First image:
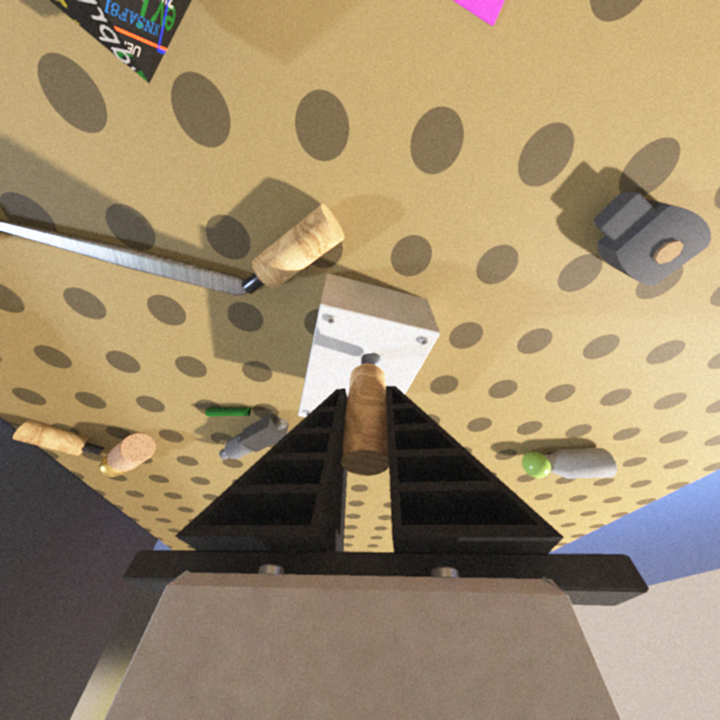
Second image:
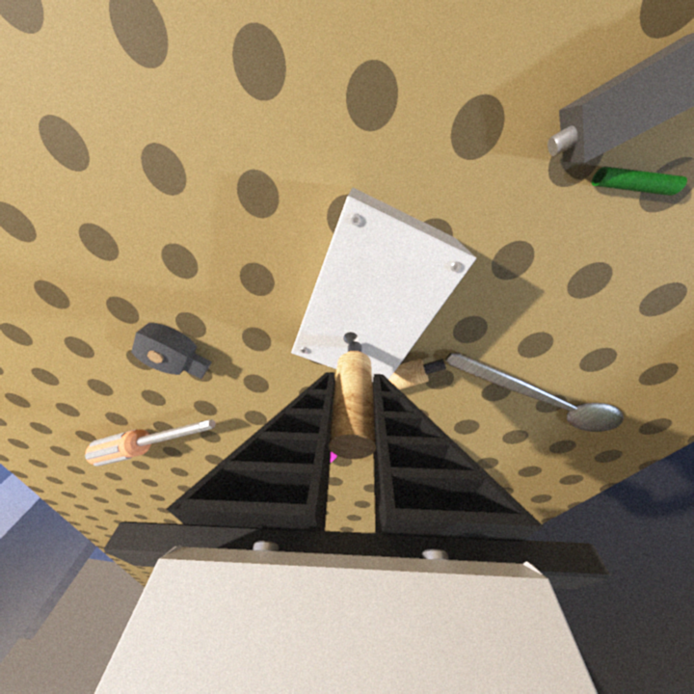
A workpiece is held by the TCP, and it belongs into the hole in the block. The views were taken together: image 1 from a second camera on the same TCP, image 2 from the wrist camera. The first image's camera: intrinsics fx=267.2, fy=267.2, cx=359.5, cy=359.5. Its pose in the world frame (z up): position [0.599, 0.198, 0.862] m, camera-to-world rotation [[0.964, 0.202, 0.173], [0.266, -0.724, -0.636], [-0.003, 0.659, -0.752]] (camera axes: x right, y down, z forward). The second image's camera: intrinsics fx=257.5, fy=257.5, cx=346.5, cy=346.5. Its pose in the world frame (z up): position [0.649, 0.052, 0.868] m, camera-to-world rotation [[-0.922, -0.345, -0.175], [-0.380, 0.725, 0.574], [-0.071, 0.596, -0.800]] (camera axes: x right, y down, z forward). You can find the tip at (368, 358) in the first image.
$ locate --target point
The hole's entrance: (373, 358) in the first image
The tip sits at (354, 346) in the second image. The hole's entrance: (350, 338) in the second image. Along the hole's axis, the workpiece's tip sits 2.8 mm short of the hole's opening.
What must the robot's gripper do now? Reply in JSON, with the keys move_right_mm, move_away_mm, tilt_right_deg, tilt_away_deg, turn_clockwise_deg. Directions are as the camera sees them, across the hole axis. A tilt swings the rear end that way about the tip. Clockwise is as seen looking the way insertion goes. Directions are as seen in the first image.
{"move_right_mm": 2.3, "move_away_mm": 2.5, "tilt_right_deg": 2, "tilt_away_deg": 2, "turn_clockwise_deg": 0}
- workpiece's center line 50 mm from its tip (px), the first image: (365, 458)
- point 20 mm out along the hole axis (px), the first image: (374, 390)
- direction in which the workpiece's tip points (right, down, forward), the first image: [0.04, -0.63, 0.78]
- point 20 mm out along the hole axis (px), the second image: (348, 365)
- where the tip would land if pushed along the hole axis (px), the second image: (355, 342)
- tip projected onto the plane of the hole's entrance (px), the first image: (368, 354)
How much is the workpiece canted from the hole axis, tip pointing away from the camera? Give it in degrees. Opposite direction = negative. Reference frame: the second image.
-2
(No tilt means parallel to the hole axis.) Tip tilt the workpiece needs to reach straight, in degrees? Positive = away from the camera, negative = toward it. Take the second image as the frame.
+2°
